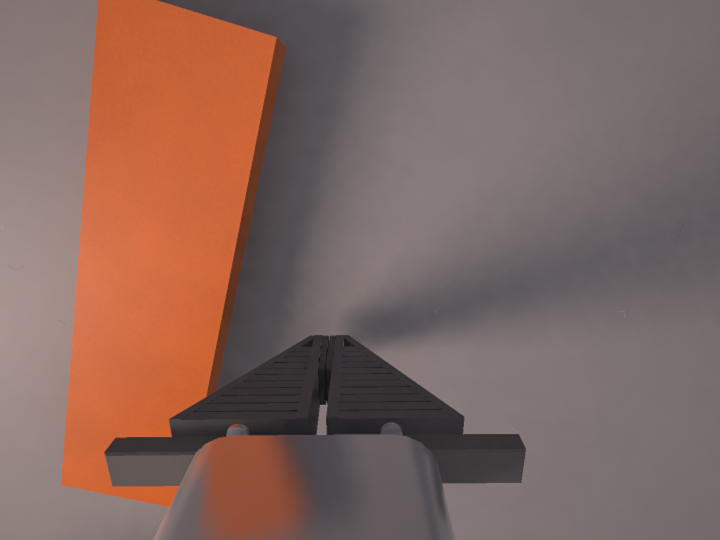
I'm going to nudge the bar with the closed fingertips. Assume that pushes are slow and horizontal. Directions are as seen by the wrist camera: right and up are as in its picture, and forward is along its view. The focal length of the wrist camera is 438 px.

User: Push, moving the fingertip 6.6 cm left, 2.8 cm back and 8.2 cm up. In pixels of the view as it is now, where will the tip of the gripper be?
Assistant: [85, 78]

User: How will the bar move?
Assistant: It slides, and turns counterclockwise by about 35° (seen from above).
